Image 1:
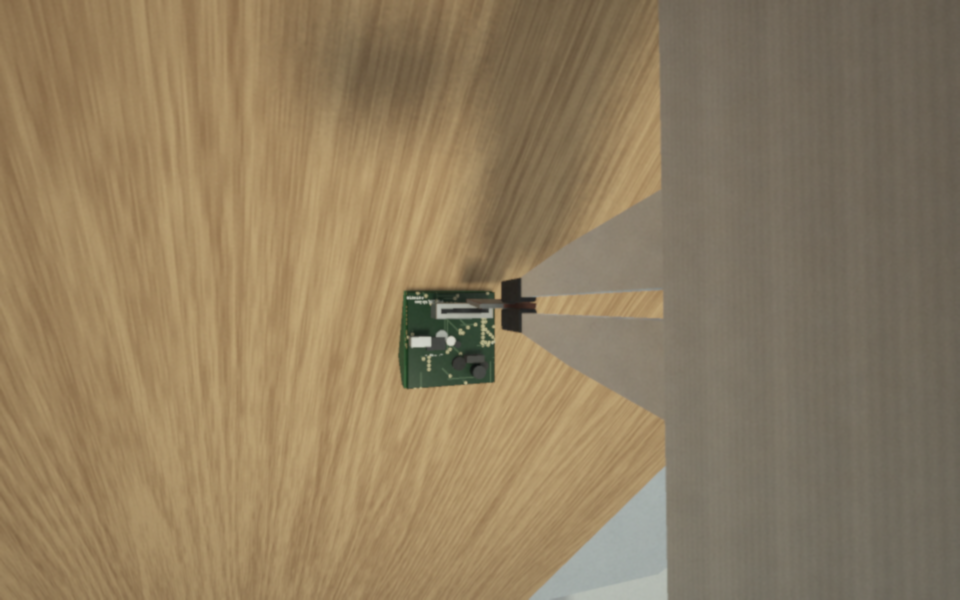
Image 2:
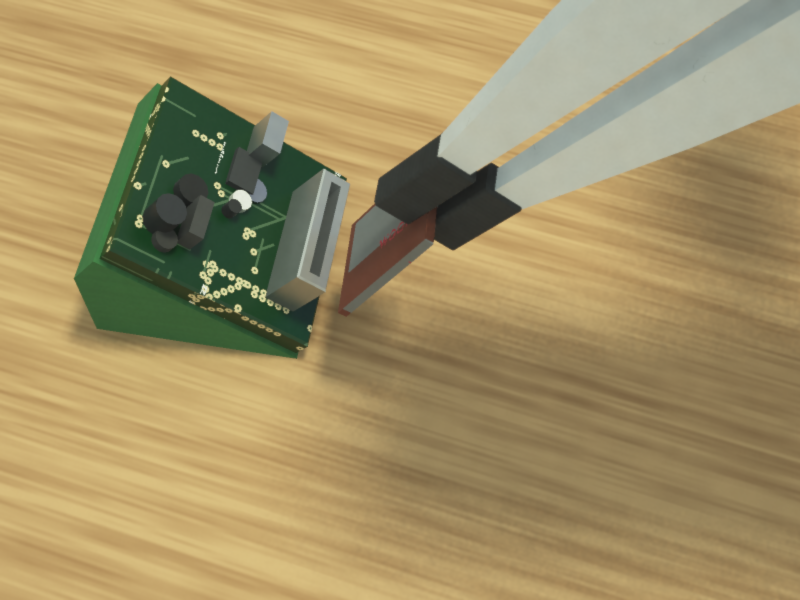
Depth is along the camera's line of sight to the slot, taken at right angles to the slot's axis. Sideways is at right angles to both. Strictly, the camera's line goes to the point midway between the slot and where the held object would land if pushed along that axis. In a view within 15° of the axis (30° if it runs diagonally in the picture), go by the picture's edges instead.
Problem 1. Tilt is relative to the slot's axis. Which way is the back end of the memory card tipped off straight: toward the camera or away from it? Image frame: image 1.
The back end is tipped toward the camera.

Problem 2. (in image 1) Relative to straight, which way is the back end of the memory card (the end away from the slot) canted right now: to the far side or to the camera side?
Camera side

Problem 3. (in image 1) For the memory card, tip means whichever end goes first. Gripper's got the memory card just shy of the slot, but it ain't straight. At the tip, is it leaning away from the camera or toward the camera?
Away

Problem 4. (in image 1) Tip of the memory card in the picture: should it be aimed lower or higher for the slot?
lower

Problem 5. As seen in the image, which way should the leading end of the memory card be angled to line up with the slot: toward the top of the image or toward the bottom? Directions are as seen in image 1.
bottom

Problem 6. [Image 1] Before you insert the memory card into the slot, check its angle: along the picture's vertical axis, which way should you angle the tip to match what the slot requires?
Down

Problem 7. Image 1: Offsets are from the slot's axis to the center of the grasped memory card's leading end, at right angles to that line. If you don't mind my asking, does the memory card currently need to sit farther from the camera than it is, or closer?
closer

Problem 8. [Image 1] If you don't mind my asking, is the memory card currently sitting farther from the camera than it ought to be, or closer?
farther

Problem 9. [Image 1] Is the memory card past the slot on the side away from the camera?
Yes

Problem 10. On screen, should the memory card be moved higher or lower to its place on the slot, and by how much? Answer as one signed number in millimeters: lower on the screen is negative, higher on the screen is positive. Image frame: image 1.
-5.2 mm

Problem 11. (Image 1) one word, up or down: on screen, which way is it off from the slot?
up
